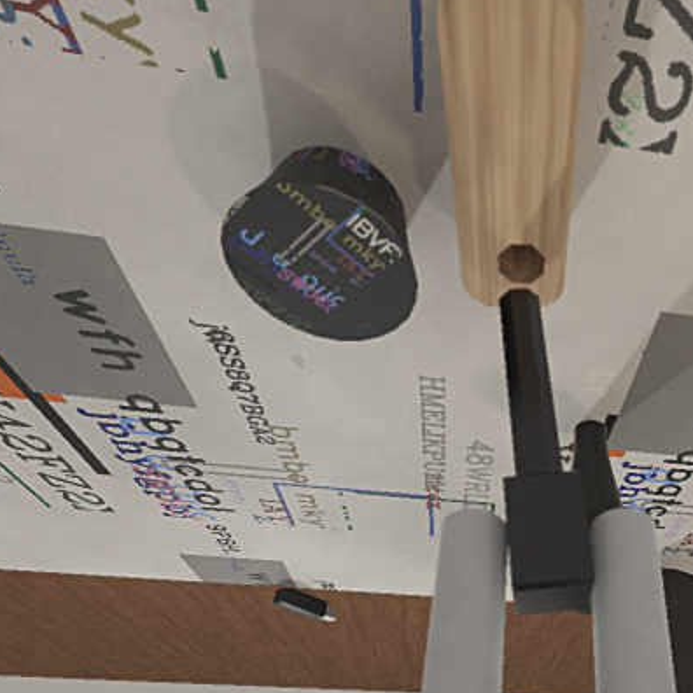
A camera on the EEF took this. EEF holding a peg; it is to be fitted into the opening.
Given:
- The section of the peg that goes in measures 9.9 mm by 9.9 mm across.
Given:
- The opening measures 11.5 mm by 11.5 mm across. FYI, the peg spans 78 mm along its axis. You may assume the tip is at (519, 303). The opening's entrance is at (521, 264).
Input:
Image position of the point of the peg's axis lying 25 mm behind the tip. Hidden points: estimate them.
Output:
(528, 380)
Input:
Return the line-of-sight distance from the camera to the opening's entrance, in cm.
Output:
16.1 cm
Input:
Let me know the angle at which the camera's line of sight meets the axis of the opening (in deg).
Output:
38
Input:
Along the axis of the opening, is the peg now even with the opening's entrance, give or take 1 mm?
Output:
No
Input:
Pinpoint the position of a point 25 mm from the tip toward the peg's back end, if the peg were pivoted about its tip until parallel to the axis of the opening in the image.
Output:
(515, 379)
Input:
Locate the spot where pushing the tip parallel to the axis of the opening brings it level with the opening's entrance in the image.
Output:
(520, 282)
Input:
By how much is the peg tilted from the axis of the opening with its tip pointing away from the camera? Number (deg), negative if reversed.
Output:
-1
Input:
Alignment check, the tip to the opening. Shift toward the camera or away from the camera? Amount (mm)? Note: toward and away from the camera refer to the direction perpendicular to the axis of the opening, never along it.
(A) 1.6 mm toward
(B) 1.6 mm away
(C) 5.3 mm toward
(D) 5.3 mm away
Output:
C
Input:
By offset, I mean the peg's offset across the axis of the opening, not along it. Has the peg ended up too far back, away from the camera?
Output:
Yes
